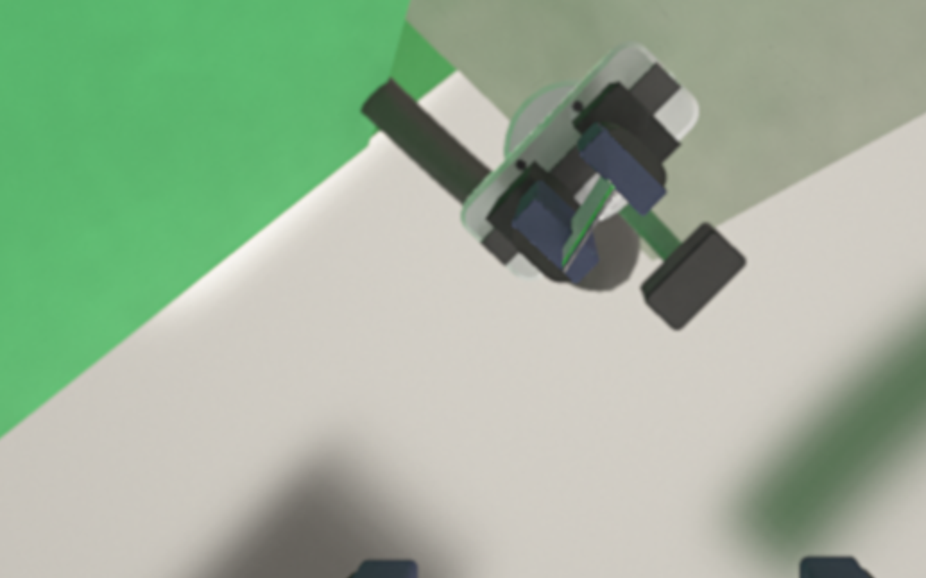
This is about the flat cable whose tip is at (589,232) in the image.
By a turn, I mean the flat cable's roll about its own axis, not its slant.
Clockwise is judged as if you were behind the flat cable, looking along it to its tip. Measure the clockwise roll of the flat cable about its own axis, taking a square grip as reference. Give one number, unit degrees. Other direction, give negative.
12.1
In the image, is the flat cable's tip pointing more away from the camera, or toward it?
Toward
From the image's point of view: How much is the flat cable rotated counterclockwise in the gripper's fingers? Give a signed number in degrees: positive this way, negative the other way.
12.1
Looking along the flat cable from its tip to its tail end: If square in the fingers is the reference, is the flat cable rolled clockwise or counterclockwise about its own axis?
Counterclockwise
